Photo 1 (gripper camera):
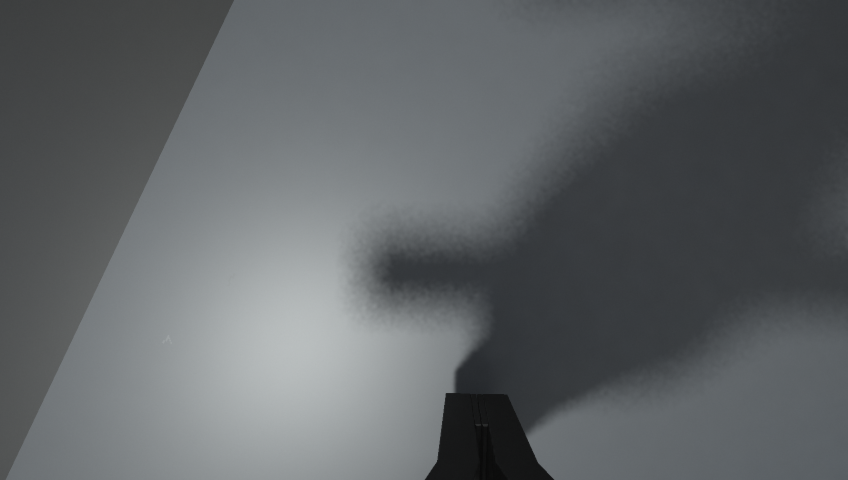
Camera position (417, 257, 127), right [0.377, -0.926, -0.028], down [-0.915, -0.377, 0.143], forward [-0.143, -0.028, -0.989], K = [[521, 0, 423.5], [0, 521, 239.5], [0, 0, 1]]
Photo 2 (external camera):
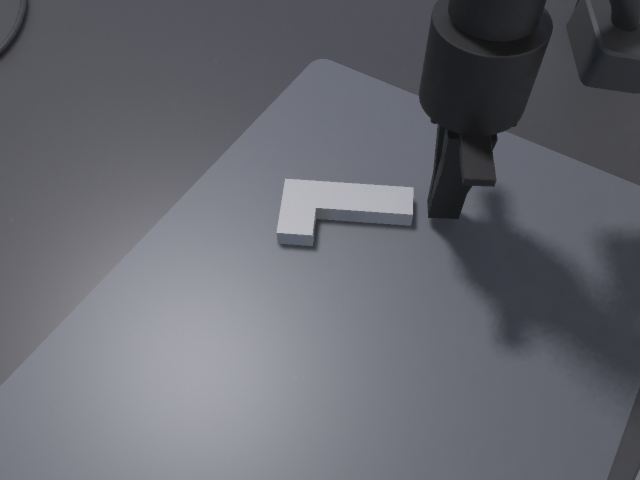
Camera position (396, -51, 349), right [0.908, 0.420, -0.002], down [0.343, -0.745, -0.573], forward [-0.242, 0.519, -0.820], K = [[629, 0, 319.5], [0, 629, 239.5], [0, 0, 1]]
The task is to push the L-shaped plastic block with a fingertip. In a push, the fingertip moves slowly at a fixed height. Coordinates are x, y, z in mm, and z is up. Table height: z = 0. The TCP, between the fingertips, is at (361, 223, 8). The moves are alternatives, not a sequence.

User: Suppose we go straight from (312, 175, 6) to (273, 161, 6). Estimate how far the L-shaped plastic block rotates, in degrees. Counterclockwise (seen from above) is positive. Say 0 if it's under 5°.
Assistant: -23

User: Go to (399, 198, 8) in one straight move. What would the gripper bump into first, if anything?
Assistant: Nothing

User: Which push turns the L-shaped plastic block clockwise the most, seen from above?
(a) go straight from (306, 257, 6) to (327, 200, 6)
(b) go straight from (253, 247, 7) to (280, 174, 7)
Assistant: (a)

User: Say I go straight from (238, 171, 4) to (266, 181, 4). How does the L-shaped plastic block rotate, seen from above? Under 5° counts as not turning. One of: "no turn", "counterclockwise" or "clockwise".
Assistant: no turn

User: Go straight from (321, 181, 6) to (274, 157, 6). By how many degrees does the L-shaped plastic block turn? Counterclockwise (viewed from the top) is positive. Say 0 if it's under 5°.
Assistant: -23

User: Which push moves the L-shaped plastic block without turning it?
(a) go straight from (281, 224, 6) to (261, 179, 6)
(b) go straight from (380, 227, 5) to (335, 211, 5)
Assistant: (b)

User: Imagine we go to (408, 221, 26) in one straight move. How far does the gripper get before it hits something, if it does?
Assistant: All the way

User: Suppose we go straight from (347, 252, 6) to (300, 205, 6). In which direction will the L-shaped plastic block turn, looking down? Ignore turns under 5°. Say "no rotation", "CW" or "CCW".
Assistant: CW
